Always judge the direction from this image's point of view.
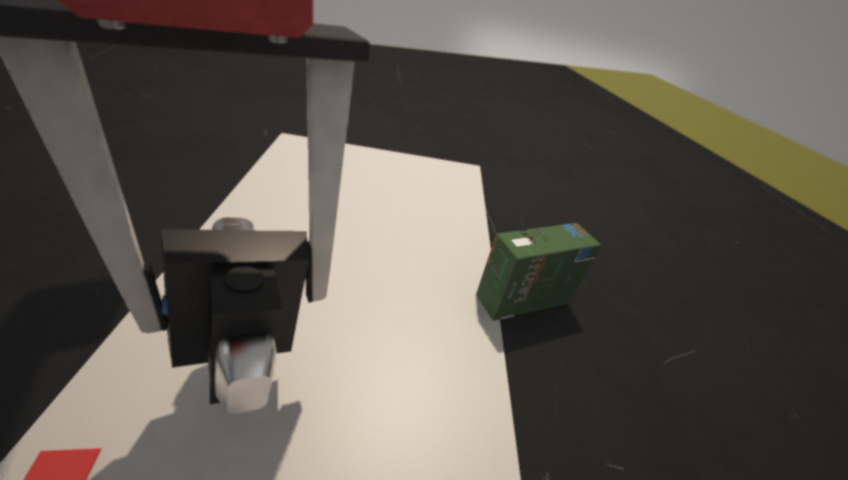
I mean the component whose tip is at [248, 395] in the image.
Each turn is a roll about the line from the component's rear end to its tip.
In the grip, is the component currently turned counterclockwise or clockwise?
Clockwise
